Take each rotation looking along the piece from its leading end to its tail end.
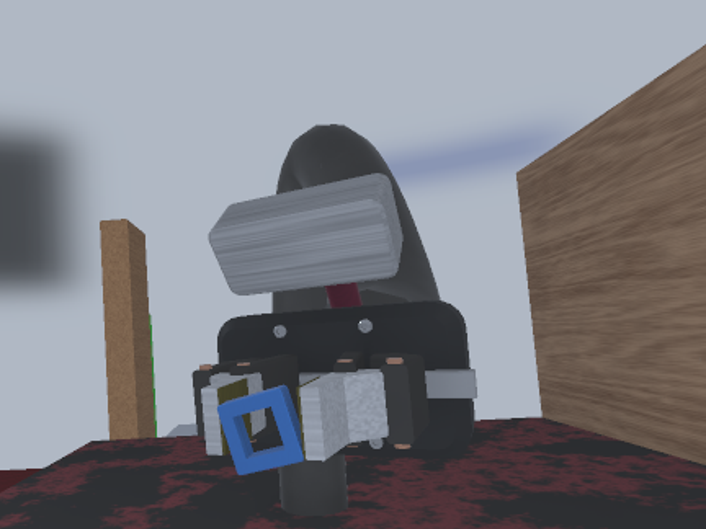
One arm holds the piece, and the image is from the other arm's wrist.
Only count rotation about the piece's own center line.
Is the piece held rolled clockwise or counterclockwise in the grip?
counterclockwise
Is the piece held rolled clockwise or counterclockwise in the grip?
counterclockwise
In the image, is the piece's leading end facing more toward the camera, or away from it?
toward
